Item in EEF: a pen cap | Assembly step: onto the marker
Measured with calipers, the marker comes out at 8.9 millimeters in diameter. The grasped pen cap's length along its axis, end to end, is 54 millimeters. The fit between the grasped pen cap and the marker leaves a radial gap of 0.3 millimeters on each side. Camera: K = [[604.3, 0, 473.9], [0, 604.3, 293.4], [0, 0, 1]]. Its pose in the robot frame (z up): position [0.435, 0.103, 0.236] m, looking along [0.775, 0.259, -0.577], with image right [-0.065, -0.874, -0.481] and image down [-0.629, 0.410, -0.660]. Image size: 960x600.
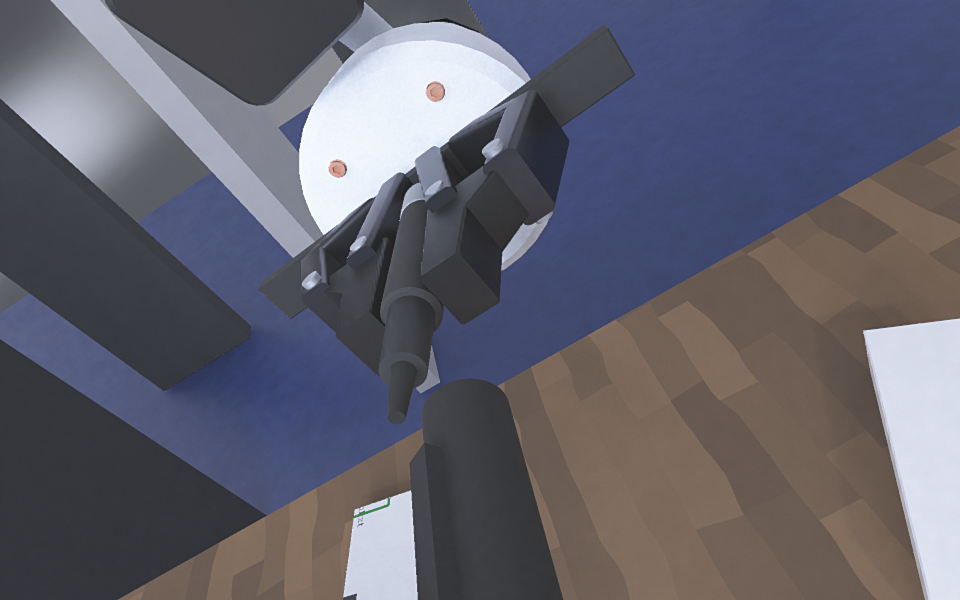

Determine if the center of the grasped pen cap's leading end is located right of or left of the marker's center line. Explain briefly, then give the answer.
Leading end at (465, 412), marker at (396, 417)
Gap along the axis ≈ 1.0 mm
Pushed straight on, it lands at (465, 407)
Its miss has a component of 68.1 px right
Scale that way ≈ 6.8 px/mm
Offset = 68.1 / 6.8 = 10.0 mm
=> Right
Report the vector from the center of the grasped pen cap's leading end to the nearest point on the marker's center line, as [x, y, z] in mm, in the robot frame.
[0.4, 9.9, 3.2]
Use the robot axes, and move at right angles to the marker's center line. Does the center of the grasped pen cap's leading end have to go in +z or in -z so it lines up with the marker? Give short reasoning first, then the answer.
Move right ≈ -10.0 mm, along [-0.07, -0.82, -0.56]
Move away from the camera ≈ 3.0 mm, along [-0.10, 0.57, -0.82]
z: -10.0 × -0.56 + 3.0 × -0.82 = 3.1 mm
=> +z
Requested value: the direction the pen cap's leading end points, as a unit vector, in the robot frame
[0.99, 0.13, -0.08]
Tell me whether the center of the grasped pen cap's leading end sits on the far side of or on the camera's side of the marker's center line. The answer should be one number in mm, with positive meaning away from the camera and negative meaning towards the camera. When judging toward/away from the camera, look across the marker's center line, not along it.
-3.0
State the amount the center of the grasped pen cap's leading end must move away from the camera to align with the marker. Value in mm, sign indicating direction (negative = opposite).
3.0
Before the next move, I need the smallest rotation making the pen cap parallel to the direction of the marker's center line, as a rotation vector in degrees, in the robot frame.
[-1, 3, -7]
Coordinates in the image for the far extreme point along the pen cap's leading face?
(461, 444)
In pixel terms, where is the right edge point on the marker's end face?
(405, 418)
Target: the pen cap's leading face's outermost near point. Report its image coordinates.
(469, 377)
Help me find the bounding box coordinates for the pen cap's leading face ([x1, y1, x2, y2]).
[421, 377, 509, 444]
